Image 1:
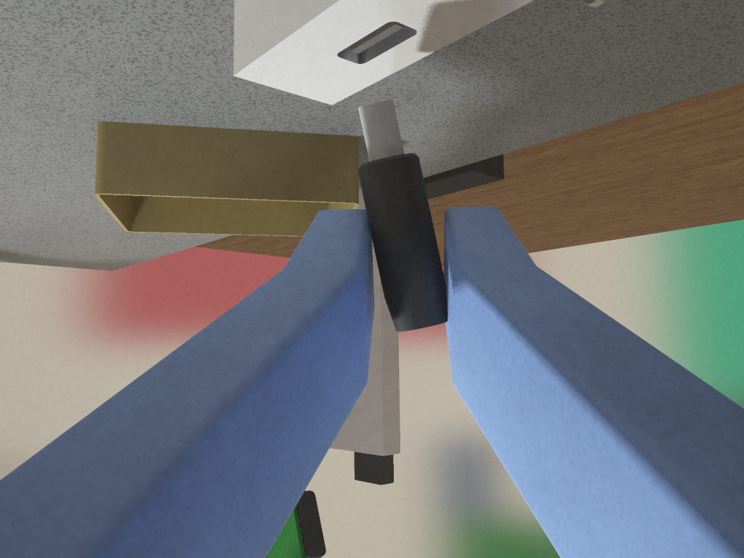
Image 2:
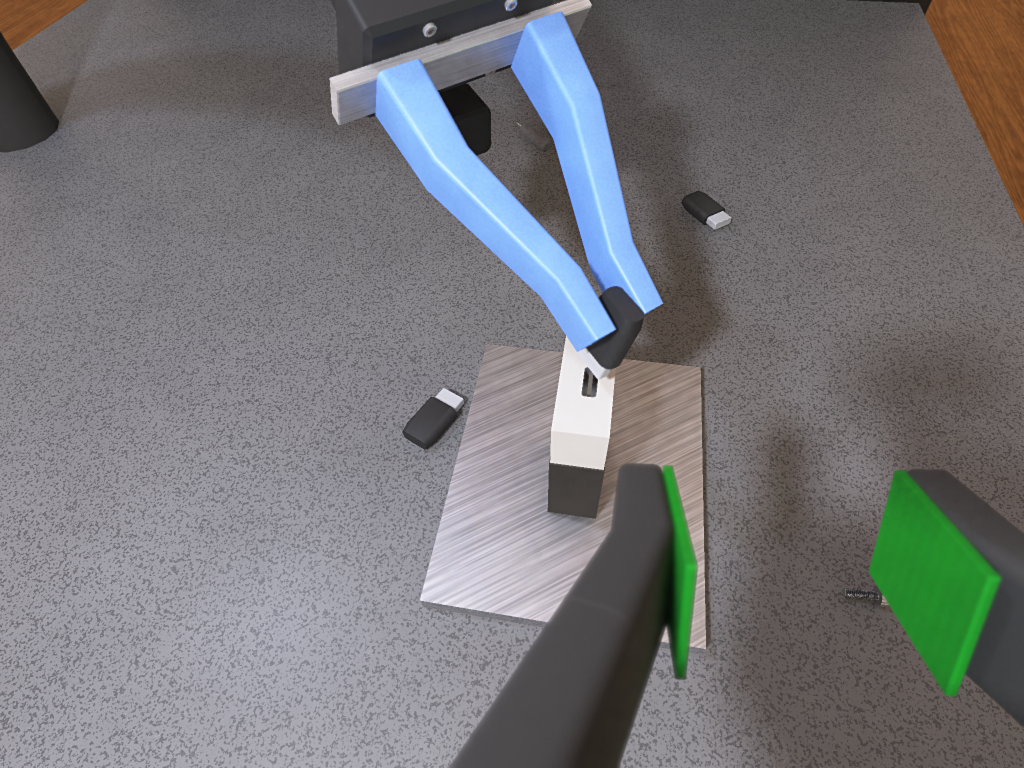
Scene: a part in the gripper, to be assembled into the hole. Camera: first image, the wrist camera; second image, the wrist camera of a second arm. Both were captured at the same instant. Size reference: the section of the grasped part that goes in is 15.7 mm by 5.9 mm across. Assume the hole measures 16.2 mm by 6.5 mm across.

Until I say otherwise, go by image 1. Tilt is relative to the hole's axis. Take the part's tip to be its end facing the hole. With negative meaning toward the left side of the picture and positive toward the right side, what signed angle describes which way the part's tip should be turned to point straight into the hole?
+11.2°
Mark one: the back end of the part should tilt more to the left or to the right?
left
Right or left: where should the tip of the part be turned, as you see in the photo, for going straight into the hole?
right
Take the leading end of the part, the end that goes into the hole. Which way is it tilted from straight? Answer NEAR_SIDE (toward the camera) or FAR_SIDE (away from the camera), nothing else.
NEAR_SIDE
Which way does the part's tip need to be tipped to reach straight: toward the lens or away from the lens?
Away from the lens, by 8.5°.
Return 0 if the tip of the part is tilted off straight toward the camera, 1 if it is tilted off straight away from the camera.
0
